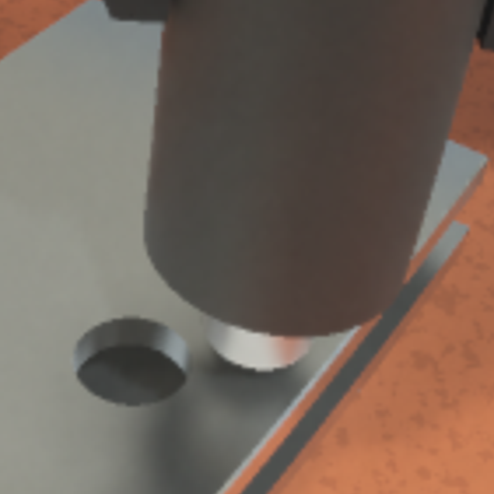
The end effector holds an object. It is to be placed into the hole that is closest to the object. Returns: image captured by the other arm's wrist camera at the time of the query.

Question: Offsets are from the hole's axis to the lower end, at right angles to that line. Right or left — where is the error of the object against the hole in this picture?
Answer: Right
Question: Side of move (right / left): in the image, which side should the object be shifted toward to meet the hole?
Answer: Left
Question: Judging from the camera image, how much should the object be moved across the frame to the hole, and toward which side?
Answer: 12 mm toward the left
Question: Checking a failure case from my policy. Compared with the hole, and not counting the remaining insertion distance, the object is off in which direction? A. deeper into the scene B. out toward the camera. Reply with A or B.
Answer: A
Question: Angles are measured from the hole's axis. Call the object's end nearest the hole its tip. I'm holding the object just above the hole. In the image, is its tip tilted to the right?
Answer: No
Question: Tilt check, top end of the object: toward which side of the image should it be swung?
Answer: Left
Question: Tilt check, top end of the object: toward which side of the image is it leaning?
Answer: Right
